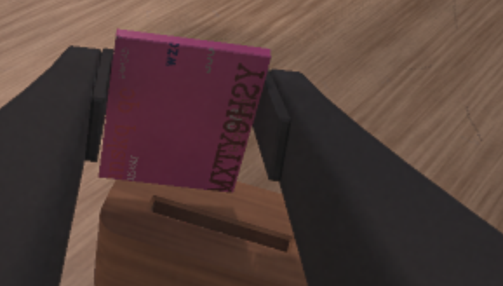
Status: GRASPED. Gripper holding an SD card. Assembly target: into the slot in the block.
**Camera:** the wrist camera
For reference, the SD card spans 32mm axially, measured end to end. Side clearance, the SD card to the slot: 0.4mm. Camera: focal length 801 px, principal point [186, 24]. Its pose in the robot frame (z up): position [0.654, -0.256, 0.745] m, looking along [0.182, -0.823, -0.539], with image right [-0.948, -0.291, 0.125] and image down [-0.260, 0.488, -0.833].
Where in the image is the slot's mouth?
[219, 223]

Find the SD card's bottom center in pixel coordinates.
[166, 181]

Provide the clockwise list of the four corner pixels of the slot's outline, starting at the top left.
[155, 197], [290, 238], [287, 250], [150, 208]

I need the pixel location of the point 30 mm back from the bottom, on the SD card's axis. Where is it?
[192, 52]

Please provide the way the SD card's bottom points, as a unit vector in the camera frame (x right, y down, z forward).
[-0.15, 0.78, 0.60]

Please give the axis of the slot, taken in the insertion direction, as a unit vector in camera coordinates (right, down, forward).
[-0.12, 0.83, 0.54]

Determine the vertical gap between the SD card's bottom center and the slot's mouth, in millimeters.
3.4 mm

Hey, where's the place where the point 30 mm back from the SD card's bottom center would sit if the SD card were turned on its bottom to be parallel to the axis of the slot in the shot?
[187, 42]

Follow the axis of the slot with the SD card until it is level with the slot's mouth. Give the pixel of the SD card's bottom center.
[164, 195]

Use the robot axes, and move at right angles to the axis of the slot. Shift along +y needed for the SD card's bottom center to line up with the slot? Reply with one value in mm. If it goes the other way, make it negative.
+2.4

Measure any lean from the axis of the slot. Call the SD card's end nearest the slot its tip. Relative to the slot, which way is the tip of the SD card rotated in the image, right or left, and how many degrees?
Left, 2 degrees

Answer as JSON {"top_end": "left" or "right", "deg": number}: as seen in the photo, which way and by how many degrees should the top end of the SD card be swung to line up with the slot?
{"top_end": "left", "deg": 2}

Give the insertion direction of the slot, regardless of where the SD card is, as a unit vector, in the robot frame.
[0.00, 0.00, -1.00]

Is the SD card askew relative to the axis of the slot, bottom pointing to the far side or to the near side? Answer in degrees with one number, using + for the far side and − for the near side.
+5

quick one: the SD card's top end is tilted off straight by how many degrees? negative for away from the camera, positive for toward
+5°

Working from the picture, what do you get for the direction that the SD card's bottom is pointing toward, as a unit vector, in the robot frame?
[0.05, -0.07, -1.00]

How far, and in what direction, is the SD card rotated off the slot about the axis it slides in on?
15 degrees counterclockwise

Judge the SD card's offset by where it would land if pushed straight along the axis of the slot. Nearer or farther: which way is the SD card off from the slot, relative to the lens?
Farther

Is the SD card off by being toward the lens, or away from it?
Away from the lens, 4.1 mm.
